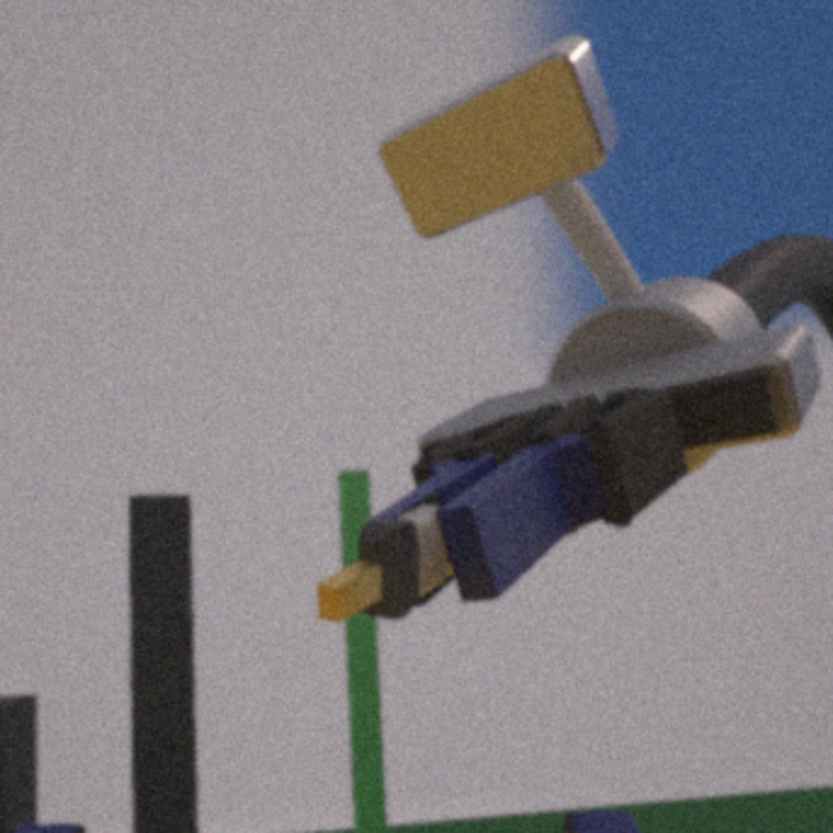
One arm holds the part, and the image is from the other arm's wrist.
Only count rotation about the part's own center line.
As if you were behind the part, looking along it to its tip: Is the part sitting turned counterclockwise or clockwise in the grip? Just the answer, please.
Counterclockwise
